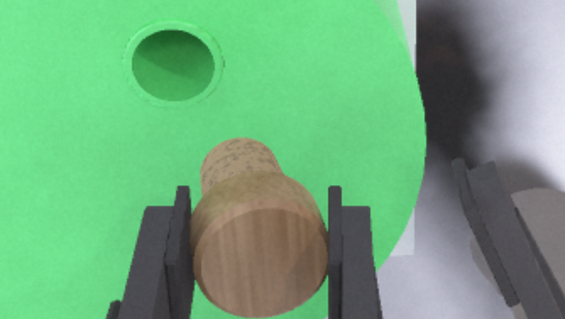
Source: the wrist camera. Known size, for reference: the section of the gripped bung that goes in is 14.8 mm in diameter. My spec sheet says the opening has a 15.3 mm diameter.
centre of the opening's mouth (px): x=173, y=66
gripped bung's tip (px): x=239, y=172
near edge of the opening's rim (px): x=174, y=29
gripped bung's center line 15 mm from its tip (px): x=251, y=216
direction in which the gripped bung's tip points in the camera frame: [-0.20, -0.44, 0.87]
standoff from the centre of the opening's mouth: 26 mm
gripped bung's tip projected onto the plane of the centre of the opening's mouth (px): x=240, y=96
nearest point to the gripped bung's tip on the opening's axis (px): x=164, y=141
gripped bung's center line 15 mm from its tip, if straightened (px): x=238, y=226
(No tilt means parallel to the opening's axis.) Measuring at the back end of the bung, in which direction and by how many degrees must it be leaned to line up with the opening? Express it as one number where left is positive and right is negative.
+7°
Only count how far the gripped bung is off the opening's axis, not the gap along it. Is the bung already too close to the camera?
No
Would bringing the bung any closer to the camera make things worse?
No
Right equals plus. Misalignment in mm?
13 mm
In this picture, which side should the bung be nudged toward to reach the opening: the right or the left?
It should be nudged toward the left.
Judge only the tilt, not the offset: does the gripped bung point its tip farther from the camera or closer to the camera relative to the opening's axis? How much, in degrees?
7 degrees farther
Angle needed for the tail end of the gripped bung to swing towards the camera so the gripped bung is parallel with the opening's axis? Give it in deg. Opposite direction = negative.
-7
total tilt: 10 degrees
